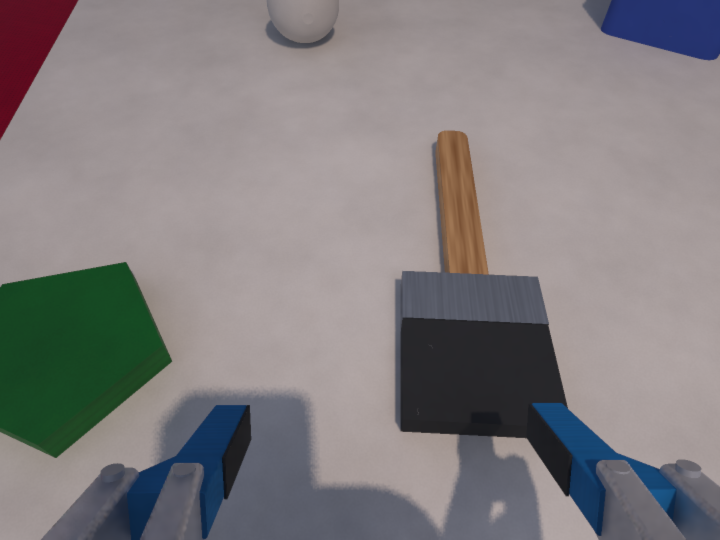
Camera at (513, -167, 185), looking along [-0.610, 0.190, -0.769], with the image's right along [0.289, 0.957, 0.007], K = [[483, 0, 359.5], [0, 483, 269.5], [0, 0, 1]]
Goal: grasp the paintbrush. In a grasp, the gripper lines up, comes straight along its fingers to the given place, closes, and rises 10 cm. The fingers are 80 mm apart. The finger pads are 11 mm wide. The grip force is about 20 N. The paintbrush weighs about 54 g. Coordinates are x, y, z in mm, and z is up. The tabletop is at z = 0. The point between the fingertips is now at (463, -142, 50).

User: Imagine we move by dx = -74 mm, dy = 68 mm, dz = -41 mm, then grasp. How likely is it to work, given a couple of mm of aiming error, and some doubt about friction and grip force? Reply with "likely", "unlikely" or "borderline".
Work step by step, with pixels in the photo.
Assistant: Open fingertips: (386, 271) and (554, 271)
Their height above the table: 9 mm
Way in: clear.
The fingers overlap it by 13 mm from their tips.
Width at the pads: 62 mm
Once gripped, the pads press on it head-on.
Weight: about 54 g
Center of mass: (467, 287)
The pads can hold that.
Answer: likely

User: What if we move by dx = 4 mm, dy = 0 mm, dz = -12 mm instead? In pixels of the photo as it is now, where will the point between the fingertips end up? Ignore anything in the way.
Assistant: (391, 449)

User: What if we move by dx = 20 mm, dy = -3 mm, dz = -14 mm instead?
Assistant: (399, 507)

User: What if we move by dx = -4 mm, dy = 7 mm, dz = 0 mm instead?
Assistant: (408, 402)

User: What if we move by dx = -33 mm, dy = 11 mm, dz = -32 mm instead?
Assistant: (383, 368)

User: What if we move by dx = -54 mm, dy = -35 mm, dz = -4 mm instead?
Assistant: (243, 310)

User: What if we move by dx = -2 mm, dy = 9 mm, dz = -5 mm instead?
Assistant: (414, 413)

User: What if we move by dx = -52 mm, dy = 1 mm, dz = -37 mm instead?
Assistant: (346, 339)
